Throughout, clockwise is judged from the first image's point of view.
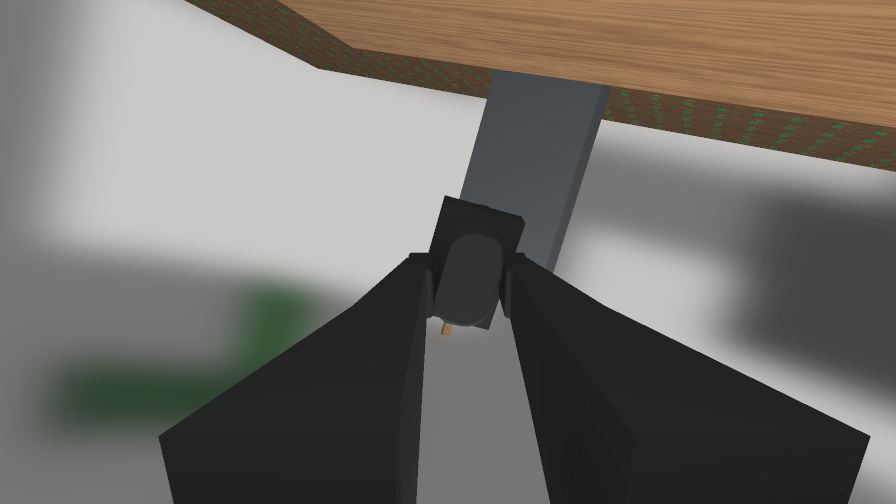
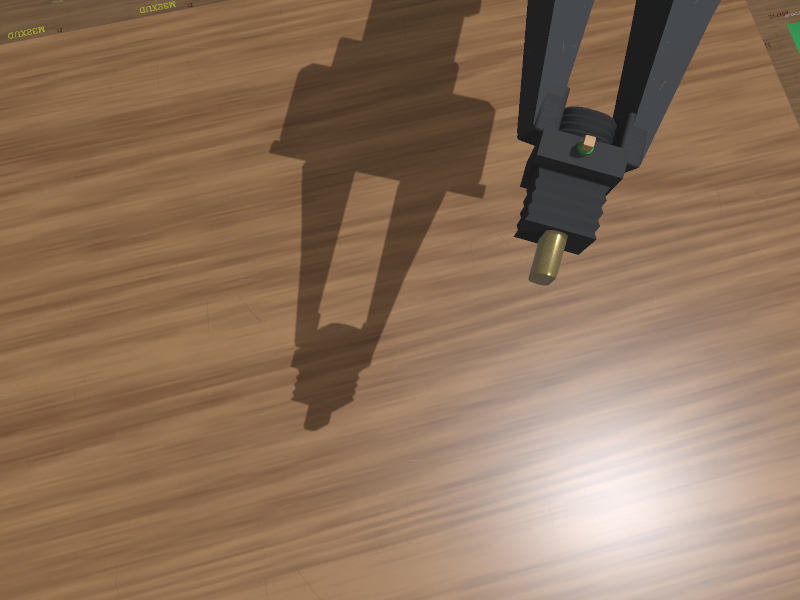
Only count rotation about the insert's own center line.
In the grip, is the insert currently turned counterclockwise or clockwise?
clockwise
